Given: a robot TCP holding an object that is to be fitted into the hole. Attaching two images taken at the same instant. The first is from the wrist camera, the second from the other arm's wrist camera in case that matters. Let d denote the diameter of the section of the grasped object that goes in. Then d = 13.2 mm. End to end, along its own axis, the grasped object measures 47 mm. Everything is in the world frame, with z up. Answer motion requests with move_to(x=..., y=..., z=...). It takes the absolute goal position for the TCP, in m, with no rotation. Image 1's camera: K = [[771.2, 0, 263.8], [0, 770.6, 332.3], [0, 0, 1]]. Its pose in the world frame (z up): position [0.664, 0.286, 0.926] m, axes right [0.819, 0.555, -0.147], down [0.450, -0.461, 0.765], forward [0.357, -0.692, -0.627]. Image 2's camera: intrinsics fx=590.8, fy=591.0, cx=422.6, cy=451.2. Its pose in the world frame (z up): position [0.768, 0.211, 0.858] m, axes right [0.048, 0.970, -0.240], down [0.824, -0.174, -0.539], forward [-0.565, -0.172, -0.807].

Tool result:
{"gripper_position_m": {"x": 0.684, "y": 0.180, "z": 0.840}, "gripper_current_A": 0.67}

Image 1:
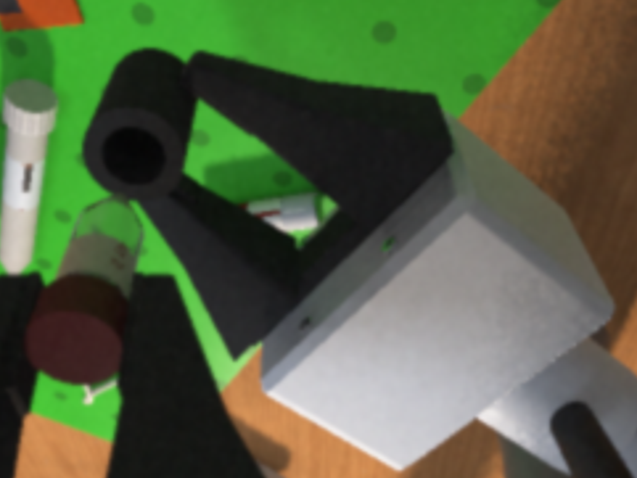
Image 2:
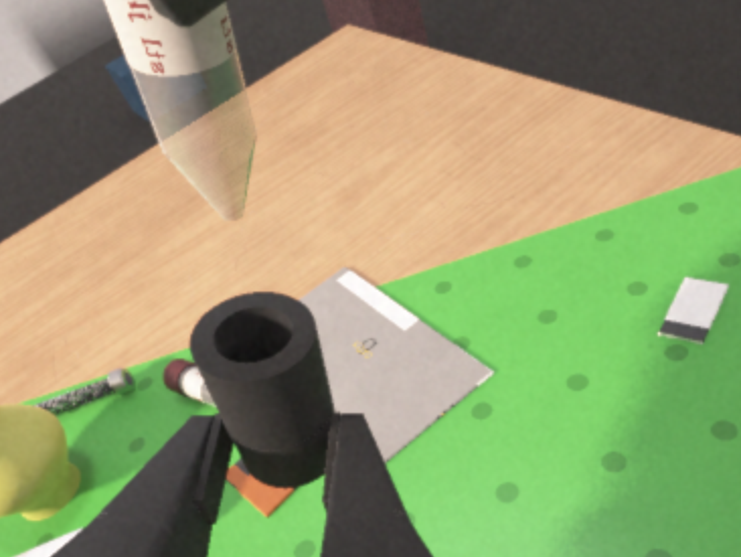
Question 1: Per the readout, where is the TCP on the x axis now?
0.684
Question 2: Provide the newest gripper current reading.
0.67 A
